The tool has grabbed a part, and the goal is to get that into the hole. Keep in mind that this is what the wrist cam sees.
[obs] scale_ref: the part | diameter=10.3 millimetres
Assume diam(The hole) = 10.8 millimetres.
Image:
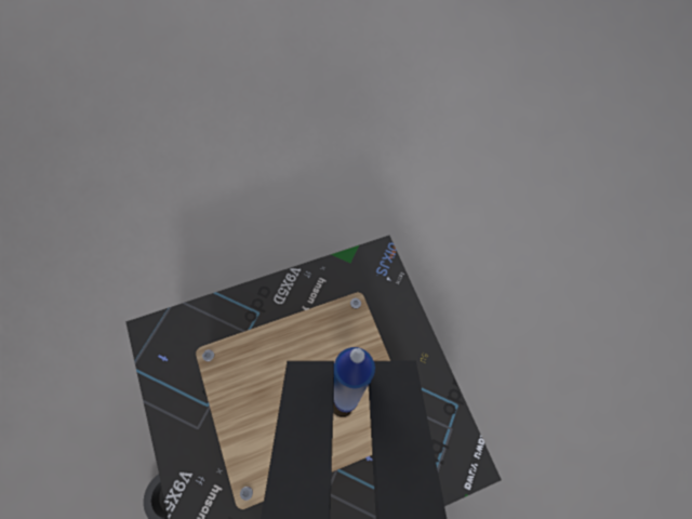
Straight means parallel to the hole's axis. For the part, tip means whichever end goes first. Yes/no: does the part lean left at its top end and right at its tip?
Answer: yes
